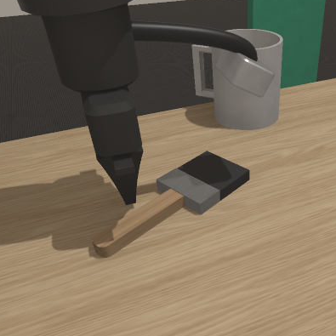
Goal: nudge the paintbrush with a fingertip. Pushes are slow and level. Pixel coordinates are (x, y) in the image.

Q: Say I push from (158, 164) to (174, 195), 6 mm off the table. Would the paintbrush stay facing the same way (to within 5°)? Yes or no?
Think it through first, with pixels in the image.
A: In the image, it goes mostly down.
The center of mass is at (185, 192).
The push's line passes left of the center of mass.
Pushing down, left of the center of mass, turns it counterclockwise.
Answer: No
